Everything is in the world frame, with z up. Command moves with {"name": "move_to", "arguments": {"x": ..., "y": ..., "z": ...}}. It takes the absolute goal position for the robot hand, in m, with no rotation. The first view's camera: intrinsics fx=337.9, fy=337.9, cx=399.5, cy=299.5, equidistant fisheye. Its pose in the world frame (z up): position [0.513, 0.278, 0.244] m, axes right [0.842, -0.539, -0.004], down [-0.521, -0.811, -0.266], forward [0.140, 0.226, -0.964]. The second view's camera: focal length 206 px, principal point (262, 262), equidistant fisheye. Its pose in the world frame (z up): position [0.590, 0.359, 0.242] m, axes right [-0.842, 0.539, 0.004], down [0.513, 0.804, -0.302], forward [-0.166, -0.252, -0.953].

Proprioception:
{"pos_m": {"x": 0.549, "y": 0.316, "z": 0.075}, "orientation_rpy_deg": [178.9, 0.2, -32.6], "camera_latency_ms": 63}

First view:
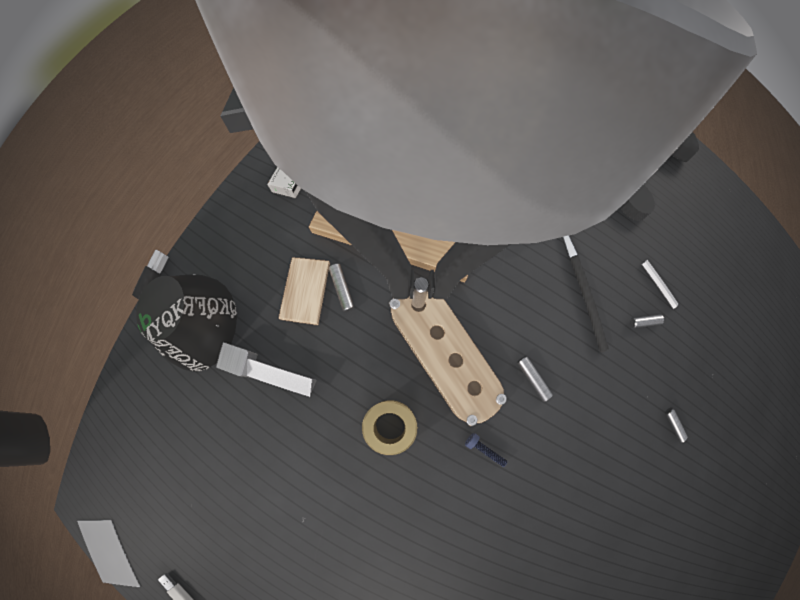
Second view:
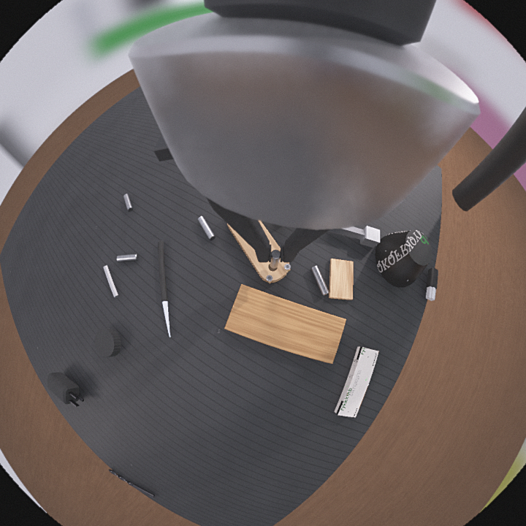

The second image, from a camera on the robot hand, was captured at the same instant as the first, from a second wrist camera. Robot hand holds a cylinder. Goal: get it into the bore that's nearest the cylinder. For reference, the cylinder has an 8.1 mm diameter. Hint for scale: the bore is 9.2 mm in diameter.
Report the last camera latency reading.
63 ms

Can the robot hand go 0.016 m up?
{"name": "move_to", "arguments": {"x": 0.549, "y": 0.316, "z": 0.091}}

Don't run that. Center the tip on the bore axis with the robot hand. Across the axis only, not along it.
{"name": "move_to", "arguments": {"x": 0.550, "y": 0.316, "z": 0.075}}
